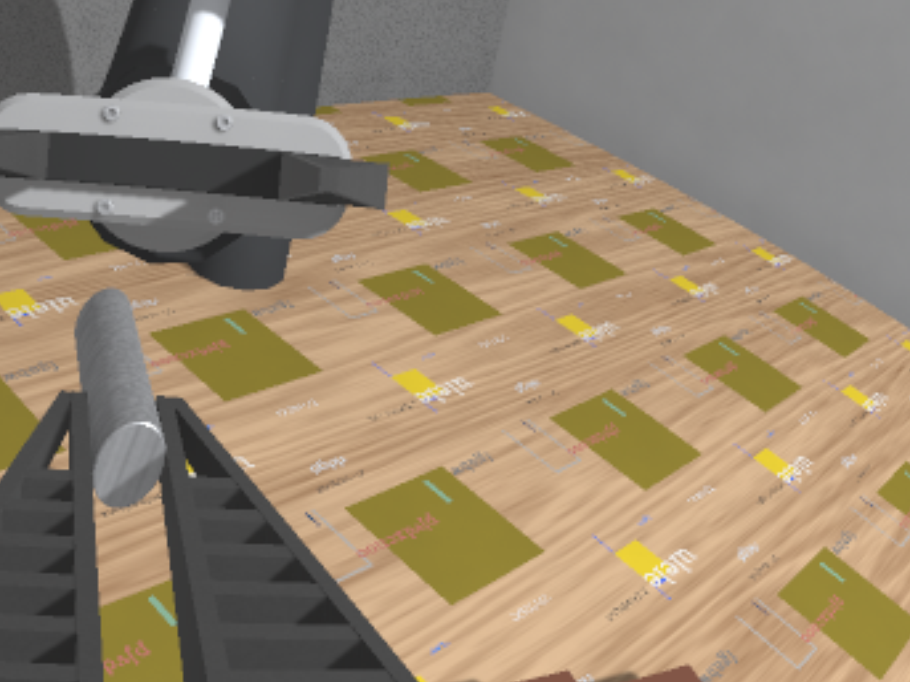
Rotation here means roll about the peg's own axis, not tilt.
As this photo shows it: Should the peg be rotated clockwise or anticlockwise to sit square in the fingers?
Anticlockwise
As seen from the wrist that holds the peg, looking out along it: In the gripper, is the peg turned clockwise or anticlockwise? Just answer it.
Clockwise
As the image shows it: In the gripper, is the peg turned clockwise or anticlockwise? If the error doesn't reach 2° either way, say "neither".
Clockwise
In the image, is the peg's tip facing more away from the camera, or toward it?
Away
